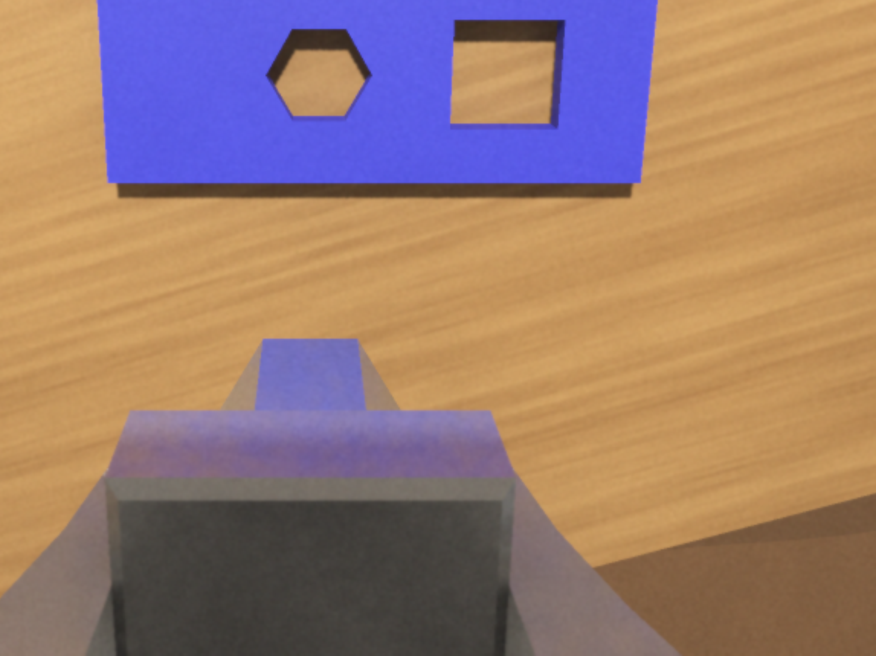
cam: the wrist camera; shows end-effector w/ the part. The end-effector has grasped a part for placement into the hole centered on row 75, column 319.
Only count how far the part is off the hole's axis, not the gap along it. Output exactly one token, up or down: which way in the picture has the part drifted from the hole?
down
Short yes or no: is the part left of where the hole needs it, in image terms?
Yes
